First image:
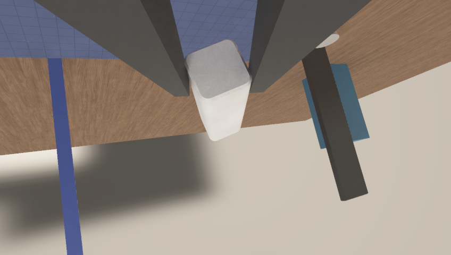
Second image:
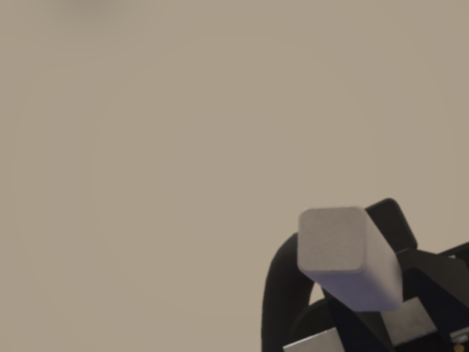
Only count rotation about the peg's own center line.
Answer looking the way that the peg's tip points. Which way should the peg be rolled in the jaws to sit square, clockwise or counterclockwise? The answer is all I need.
clockwise

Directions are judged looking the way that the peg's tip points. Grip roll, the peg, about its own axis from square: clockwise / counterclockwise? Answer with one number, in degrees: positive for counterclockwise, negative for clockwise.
21

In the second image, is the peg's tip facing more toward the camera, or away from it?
toward
